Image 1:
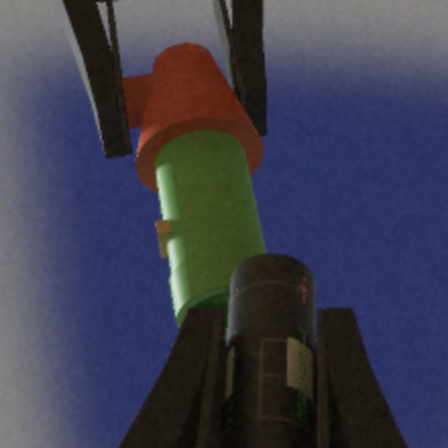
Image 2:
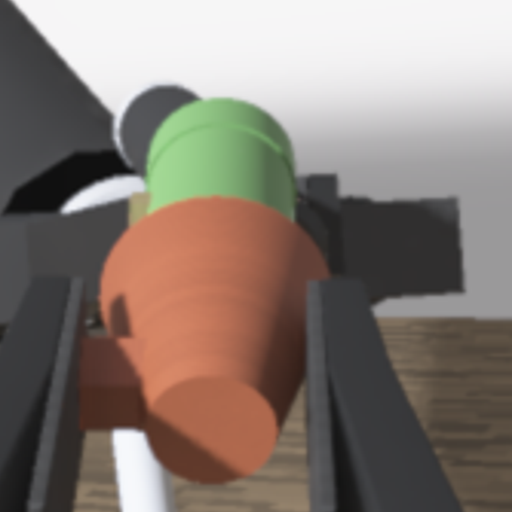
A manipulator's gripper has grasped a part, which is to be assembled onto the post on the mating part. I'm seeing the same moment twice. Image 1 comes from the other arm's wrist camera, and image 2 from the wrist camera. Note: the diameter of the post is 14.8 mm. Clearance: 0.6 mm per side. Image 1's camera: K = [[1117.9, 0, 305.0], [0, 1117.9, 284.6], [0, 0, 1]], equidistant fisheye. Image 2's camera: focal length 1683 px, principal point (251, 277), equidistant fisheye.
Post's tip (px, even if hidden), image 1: (273, 276)
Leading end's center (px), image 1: (228, 314)
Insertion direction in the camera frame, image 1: [0.00, 0.69, -0.72]
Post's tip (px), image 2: (280, 251)
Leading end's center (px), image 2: (222, 163)
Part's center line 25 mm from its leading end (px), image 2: (218, 250)
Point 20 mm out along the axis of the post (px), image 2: (312, 286)
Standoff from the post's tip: 4.4 mm
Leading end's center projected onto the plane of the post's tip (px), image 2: (216, 158)
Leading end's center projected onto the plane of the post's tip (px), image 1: (227, 331)

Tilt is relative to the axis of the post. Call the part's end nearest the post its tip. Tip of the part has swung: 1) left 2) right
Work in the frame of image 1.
2

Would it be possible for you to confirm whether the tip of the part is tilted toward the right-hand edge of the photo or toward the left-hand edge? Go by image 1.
It is tilted toward the right-hand edge.

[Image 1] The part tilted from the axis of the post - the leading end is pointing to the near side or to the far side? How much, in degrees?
14° to the far side

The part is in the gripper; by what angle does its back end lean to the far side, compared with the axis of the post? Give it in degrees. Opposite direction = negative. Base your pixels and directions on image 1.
-14

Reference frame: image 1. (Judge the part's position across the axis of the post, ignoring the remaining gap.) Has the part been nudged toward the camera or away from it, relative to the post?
Away from it

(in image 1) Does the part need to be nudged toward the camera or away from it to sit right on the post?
Toward it

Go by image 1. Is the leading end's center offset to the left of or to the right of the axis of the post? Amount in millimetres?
7.8 mm left

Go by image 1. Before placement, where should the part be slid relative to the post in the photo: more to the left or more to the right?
It should be slid more to the right.

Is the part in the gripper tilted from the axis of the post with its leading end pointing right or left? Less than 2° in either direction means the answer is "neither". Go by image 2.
Right

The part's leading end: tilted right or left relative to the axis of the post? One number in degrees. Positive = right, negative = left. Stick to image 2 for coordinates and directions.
11
